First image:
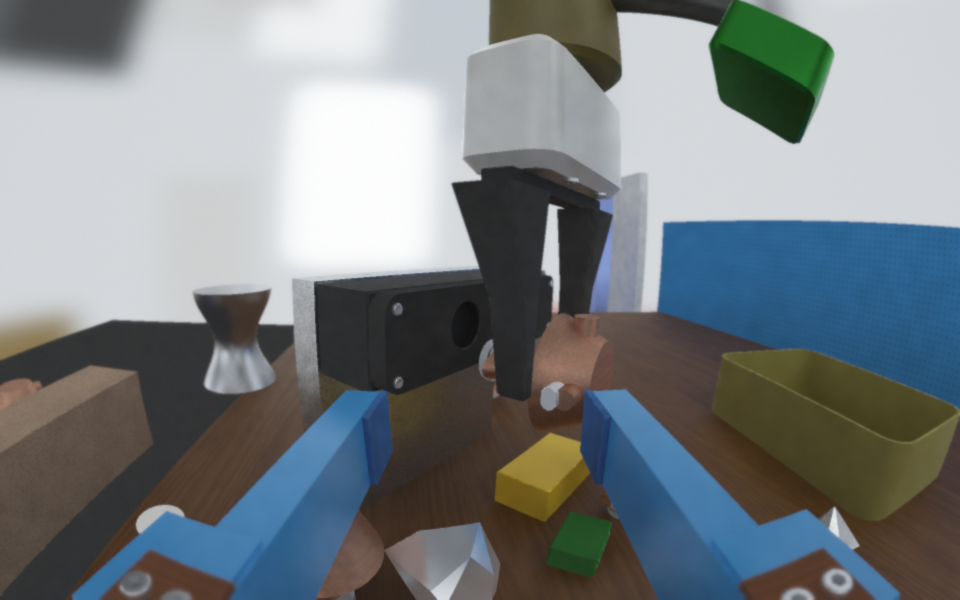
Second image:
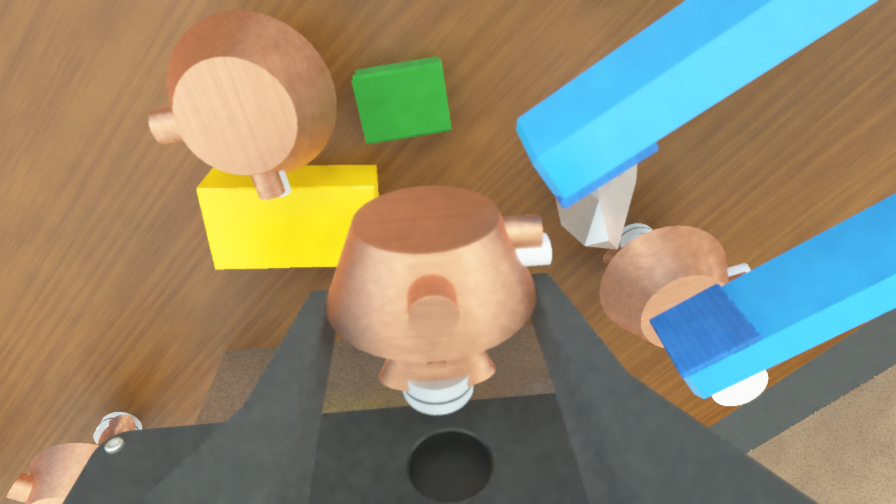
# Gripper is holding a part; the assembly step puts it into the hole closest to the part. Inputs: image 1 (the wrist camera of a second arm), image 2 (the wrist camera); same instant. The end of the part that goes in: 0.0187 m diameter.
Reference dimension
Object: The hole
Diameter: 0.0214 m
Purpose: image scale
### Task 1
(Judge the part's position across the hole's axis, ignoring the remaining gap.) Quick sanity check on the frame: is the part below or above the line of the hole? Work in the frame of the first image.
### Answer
Below
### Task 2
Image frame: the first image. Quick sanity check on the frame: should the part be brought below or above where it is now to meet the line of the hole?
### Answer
Above
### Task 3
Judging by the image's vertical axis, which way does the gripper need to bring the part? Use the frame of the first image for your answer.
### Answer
Up
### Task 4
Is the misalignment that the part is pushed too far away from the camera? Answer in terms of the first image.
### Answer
Yes
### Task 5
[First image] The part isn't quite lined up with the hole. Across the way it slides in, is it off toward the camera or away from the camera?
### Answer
away
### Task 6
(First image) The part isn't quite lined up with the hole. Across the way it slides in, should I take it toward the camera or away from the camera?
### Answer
toward
